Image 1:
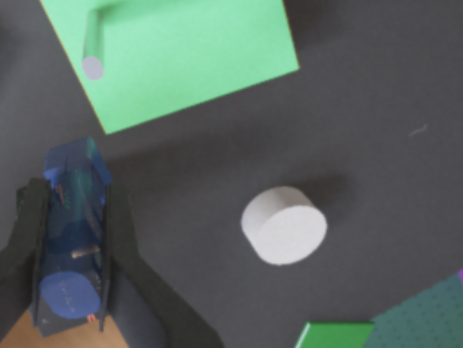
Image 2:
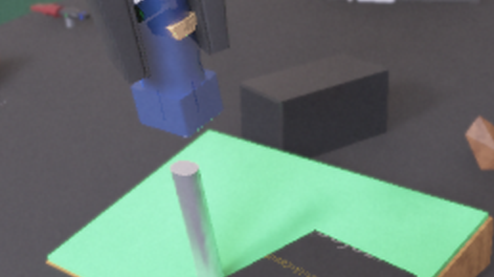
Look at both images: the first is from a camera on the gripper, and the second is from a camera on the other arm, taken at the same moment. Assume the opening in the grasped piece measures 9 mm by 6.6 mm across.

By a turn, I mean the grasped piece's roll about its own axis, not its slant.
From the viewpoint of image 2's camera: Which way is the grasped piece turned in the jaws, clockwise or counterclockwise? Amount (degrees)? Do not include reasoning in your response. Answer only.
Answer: counterclockwise, 27°
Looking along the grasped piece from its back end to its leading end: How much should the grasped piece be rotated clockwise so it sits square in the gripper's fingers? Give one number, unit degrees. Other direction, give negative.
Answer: 27
